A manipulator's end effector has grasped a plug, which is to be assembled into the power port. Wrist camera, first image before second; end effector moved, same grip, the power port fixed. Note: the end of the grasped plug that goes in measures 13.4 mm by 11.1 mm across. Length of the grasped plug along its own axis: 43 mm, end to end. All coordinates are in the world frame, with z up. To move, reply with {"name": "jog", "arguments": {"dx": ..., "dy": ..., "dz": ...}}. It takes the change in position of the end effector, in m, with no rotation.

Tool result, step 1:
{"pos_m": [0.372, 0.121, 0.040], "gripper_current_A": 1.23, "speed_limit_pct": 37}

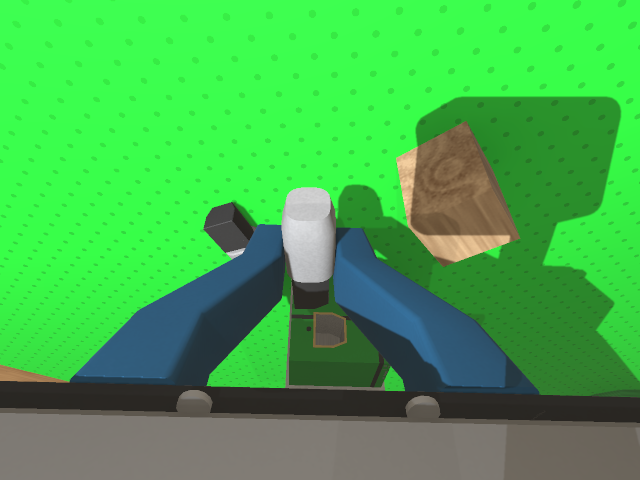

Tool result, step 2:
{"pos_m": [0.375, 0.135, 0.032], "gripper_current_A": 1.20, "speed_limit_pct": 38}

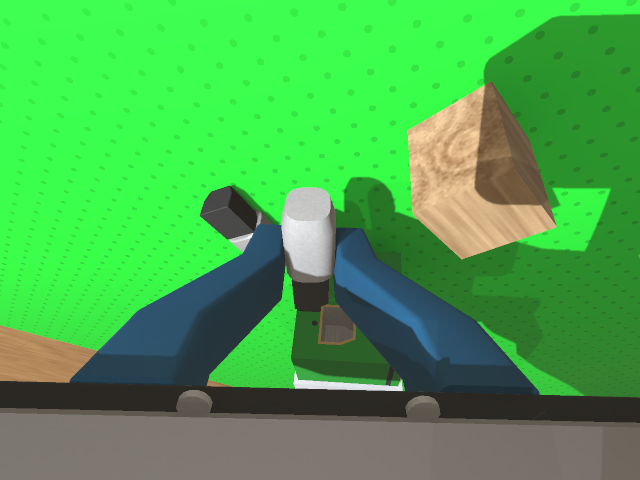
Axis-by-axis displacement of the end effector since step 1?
[0.003, 0.014, -0.008]
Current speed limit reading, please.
38%
